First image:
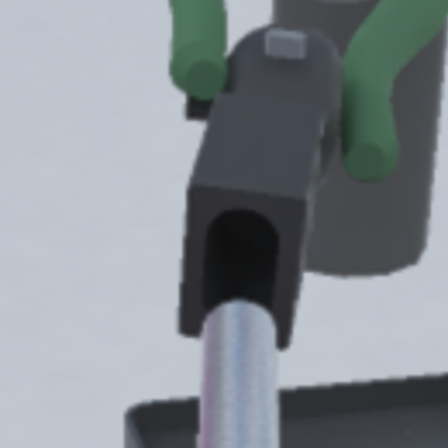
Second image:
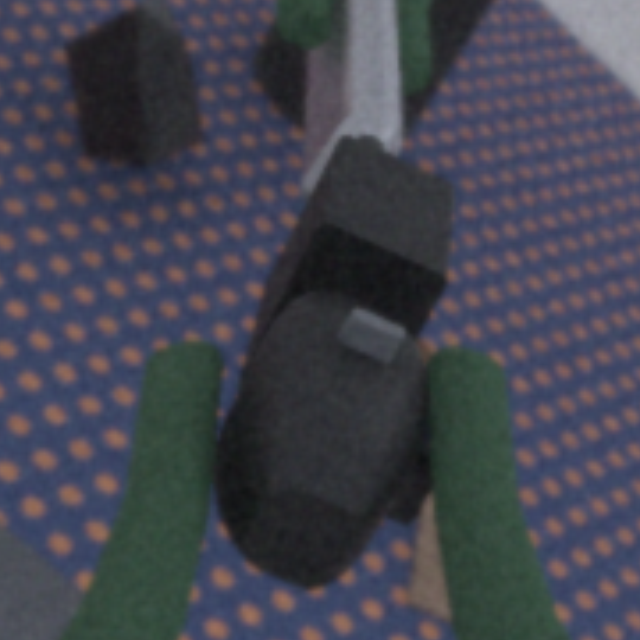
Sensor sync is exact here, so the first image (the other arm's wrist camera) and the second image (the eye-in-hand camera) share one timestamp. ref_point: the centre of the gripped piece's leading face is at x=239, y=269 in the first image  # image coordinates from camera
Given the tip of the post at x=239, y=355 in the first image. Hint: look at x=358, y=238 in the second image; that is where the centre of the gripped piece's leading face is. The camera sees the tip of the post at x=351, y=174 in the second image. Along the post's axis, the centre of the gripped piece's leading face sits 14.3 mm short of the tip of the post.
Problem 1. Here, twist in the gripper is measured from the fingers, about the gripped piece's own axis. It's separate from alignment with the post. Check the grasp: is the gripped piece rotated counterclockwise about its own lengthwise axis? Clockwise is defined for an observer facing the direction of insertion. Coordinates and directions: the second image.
no

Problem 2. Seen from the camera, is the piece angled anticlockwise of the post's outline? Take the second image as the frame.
Yes

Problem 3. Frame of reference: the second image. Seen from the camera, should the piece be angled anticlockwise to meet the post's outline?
No

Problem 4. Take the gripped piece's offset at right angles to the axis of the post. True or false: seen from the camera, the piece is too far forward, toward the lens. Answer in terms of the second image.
True

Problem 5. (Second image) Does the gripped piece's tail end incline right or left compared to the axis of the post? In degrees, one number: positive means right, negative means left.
-5

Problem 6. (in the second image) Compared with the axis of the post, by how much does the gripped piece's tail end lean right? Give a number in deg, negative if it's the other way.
-5

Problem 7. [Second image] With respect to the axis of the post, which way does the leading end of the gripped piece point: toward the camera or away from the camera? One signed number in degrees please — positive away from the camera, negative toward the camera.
+7

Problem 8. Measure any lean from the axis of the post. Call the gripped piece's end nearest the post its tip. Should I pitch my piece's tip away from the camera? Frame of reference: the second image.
No.
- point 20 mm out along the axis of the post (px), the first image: x=239, y=256
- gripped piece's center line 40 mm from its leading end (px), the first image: x=283, y=93
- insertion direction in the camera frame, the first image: [0.00, 0.59, -0.80]
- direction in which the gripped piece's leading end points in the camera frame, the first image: [-0.13, 0.63, -0.76]
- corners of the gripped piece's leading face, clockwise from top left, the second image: x=342, y=129, x=459, y=184, x=373, y=341, x=261, y=290
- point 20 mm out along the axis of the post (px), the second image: x=350, y=283
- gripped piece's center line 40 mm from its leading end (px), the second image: x=314, y=466
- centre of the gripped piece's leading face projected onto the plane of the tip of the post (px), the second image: x=358, y=163
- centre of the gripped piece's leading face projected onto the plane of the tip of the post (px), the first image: x=239, y=341
